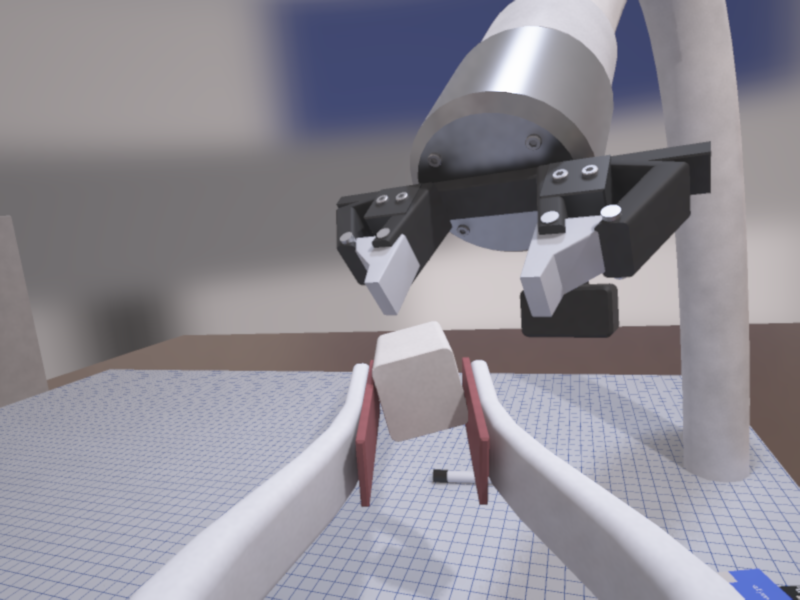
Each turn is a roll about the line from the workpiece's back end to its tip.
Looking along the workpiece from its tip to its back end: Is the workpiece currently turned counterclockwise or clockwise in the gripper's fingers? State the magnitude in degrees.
13.3° clockwise
